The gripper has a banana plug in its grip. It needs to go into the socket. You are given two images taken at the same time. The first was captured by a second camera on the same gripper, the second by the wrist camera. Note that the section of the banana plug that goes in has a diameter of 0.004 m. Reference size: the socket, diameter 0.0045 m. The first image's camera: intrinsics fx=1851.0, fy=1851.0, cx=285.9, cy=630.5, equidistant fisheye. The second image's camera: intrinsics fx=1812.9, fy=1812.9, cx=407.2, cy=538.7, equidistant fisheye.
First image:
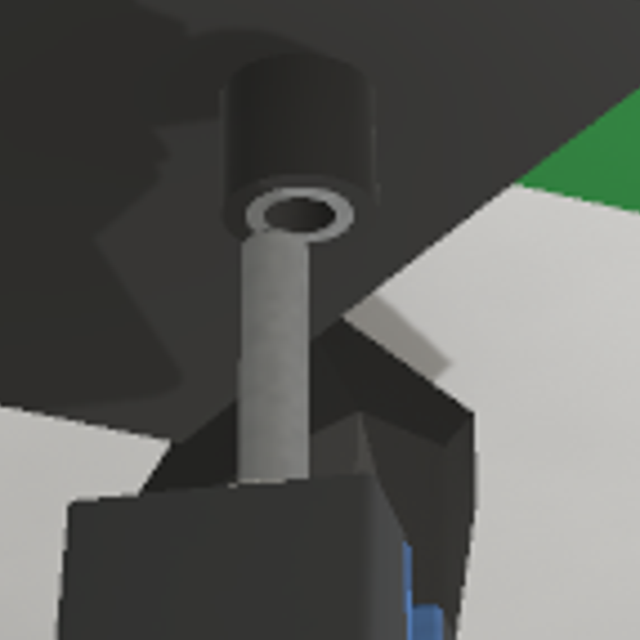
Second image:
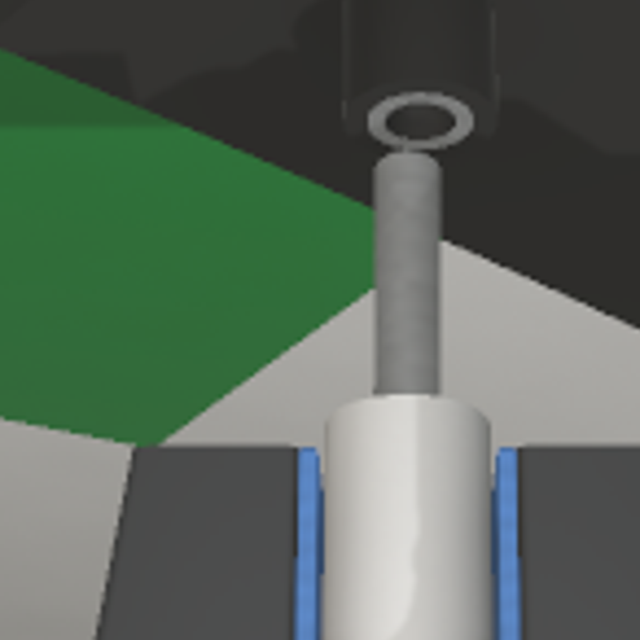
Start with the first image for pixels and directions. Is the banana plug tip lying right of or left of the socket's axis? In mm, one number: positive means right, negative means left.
-1.5
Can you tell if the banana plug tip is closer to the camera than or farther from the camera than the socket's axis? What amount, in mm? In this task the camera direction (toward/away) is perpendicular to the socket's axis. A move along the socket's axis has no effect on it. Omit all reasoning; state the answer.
Closer, 0.5 mm
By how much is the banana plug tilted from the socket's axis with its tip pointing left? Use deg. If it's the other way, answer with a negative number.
-0.5
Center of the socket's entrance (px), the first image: [299, 215]
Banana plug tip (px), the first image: [274, 239]
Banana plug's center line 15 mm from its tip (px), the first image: [274, 464]
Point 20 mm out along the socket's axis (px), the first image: [304, 515]
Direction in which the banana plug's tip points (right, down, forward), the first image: [0.00, -0.95, 0.31]
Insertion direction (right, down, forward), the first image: [-0.01, -0.95, 0.31]
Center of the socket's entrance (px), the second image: [420, 121]
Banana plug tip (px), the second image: [407, 160]
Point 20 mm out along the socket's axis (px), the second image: [422, 416]
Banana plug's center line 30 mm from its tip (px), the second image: [407, 624]
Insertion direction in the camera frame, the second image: [0.00, -0.95, 0.32]
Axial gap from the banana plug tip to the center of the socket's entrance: 2.0 mm
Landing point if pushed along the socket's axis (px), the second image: [407, 133]
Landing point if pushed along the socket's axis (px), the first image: [274, 211]
